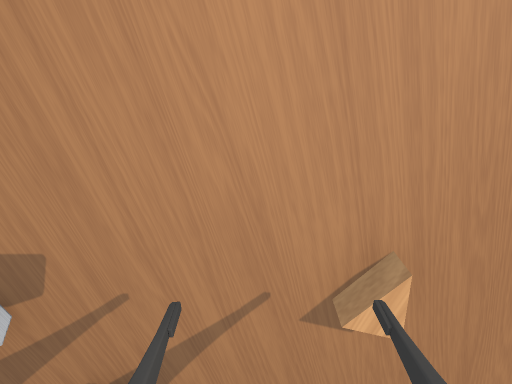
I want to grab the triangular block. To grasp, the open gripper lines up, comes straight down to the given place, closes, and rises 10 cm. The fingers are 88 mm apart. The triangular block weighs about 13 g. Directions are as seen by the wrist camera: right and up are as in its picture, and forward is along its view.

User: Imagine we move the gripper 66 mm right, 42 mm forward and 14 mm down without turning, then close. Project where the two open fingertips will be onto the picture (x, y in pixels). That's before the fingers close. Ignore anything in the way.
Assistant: (308, 299) and (452, 298)

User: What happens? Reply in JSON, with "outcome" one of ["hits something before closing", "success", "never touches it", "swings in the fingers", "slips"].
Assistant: {"outcome": "success"}

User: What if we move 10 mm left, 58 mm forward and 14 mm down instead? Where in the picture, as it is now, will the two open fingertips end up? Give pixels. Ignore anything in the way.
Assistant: (189, 291) and (321, 289)

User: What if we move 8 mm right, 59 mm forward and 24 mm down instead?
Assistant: (217, 304) and (347, 303)
